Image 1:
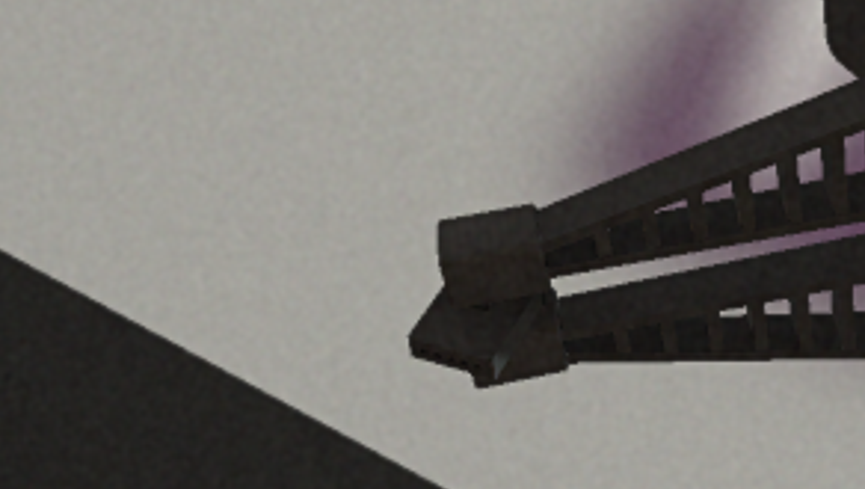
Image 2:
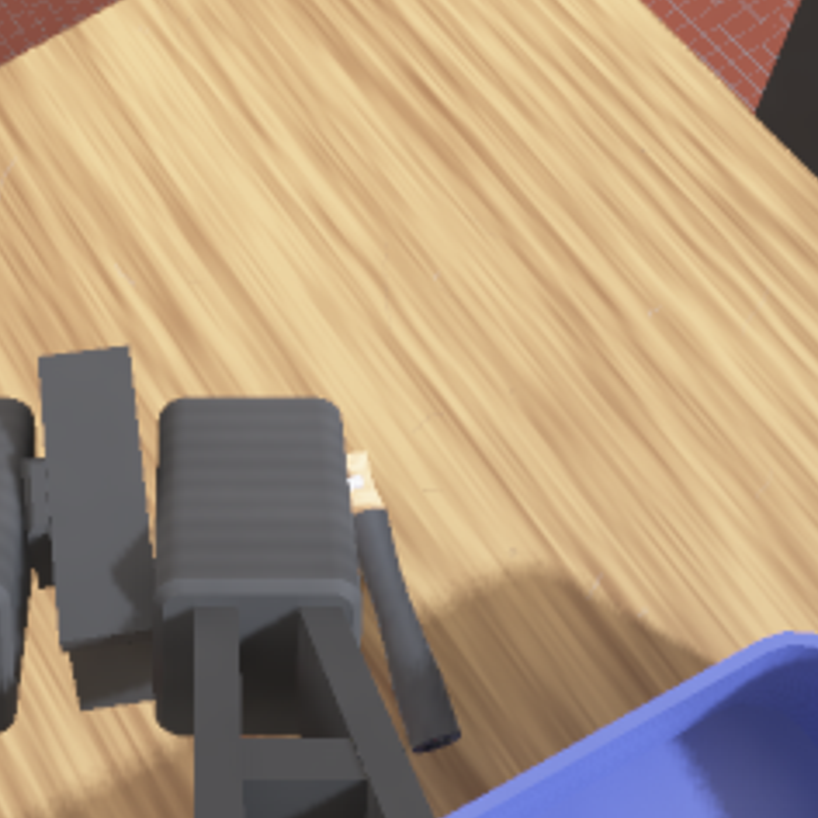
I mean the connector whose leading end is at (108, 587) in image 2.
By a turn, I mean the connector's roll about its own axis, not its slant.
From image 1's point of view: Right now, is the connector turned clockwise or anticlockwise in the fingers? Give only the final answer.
clockwise

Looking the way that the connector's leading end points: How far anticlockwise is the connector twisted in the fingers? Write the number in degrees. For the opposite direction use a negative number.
8

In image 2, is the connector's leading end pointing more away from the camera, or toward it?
away

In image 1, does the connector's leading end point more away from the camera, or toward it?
toward

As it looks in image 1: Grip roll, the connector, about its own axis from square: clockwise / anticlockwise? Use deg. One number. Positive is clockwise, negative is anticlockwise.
8

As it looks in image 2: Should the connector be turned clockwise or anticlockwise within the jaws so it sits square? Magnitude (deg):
clockwise, 8°
